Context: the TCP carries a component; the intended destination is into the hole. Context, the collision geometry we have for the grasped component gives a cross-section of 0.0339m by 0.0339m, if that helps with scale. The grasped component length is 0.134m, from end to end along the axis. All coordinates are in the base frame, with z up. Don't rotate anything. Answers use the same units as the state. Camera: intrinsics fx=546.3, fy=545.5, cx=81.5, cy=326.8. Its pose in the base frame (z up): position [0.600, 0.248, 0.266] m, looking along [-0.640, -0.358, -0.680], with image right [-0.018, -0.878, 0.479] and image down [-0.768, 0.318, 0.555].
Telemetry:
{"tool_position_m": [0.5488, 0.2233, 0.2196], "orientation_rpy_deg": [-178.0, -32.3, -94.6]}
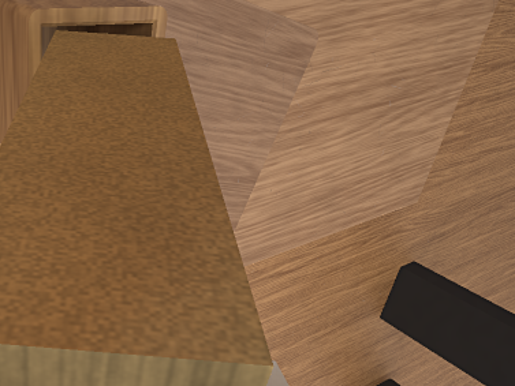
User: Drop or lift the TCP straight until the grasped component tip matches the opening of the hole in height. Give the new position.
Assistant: [0.5488, 0.2233, 0.2082]
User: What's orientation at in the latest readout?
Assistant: [-178.0, -32.3, -94.6]
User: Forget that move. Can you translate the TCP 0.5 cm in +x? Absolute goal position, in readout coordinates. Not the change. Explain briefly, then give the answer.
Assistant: Now at [0.5488, 0.2233, 0.2196]
Move by [0.0050, 0.0000, 0.0000]
x: 0.5488 + 0.0050 = 0.5538
y: 0.2233 + 0.0000 = 0.2233
z: 0.2196 + 0.0000 = 0.2196
Answer: [0.5538, 0.2233, 0.2196]
